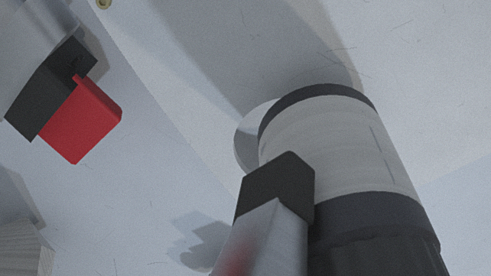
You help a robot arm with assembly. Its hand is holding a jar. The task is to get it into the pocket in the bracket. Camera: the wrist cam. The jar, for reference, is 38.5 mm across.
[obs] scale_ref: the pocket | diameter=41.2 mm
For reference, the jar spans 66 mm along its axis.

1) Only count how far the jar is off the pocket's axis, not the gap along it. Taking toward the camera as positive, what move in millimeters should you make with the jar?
-11 mm
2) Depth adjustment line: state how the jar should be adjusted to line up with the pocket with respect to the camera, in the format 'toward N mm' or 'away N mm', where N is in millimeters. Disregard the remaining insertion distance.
away 11 mm
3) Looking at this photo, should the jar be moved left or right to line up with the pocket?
It should be moved left.
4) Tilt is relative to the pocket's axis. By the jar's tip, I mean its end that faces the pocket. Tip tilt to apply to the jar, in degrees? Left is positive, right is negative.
-3.5°
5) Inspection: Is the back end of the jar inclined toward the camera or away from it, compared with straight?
The back end is inclined 4.2° away from the camera.
